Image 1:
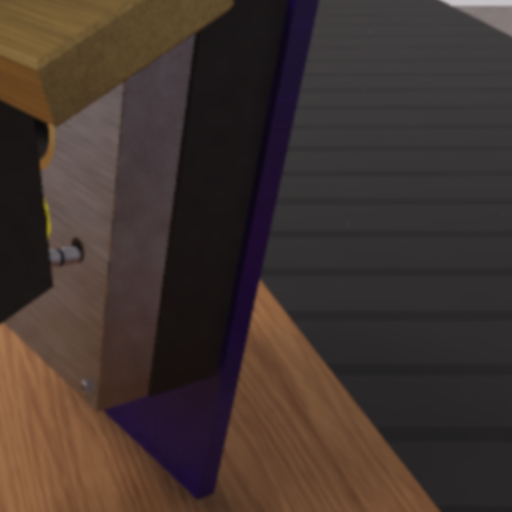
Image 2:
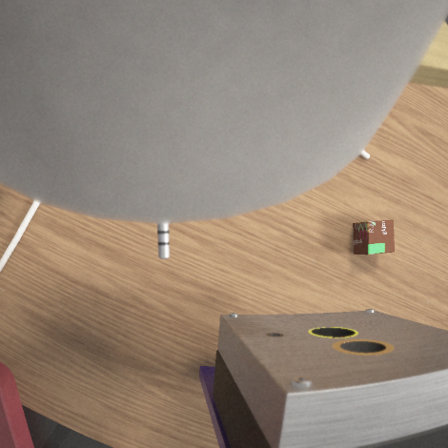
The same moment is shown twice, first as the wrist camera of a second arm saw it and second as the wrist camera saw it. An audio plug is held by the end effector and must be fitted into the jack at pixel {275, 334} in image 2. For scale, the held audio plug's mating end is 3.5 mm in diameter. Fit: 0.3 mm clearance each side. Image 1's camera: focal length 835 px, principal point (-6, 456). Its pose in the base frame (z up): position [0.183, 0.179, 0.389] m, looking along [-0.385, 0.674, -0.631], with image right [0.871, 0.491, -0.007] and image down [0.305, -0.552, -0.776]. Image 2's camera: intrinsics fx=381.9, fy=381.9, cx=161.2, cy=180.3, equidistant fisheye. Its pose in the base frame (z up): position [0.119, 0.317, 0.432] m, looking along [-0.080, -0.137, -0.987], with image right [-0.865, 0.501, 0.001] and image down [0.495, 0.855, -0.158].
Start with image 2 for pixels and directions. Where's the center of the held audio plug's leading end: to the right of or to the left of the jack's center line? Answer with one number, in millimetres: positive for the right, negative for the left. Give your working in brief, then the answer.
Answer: Tip at (163, 258), jack at (275, 334)
Gap along the axis ≈ 29.3 mm
Pushed straight in, it lands at (158, 351)
Its miss has a component of 114.2 px to the left
Scale that way ≈ 2.91 px/mm
Offset = 114.2 / 2.91 = 39.2 mm
Answer: -39.2

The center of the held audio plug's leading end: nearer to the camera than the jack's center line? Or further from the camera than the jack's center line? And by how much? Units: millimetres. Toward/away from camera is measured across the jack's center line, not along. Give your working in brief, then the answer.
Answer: Image 2: tip at (163, 258), jack at (275, 334)
Image 1: tip at (76, 255), jack at (77, 250)
Let g be the gap along the axis, d the offset away from image 2's camera, and s the offset to the right in image 2
s ≈ -39.2 mm
In image 2 it looks 20.3 mm out along the axis: 0.97 g + 0.23 d + 0.03 s = 20.3
In image 1 it looks 0.9 mm across the axis (down is positive): 0.77 d - 0.64 s = 0.9
Solving: g = 29.6 mm, d = -31.4 mm
Answer: 31.4 mm nearer

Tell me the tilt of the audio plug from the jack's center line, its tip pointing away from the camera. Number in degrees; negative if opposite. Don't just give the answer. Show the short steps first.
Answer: If it were straight, the audio plug would be seen about 87° from end-on
It's seen about 80° from end-on
Its rear end leans 87 - 80 = 7° nearer to the camera, so its tip points further from the camera
Answer: 7
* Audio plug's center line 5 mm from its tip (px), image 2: (163, 242)
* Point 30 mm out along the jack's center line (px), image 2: (280, 257)
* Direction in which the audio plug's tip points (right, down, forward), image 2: [0.03, 1.00, -0.03]
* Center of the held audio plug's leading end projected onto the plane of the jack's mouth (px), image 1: (193, 226)

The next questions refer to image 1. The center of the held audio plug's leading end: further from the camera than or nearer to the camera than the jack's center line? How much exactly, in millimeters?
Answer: 50.0 mm nearer
